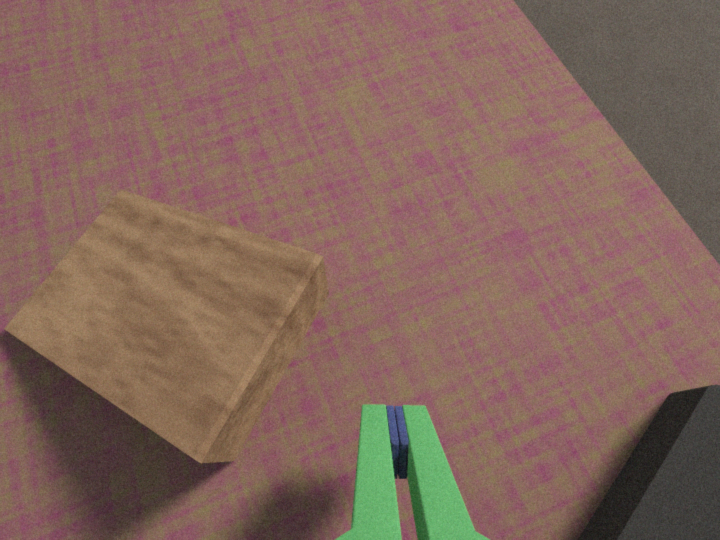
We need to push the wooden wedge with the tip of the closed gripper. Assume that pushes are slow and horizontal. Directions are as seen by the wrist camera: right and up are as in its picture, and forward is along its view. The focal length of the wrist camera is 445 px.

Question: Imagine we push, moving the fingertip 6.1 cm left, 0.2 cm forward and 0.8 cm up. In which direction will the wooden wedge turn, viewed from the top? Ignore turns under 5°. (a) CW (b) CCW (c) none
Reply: a

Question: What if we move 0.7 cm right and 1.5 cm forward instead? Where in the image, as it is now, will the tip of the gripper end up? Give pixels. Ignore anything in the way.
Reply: (413, 404)

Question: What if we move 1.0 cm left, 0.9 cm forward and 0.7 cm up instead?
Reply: (356, 385)

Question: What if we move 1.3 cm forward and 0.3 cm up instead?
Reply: (389, 396)

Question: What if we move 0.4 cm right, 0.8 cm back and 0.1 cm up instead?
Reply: (413, 431)
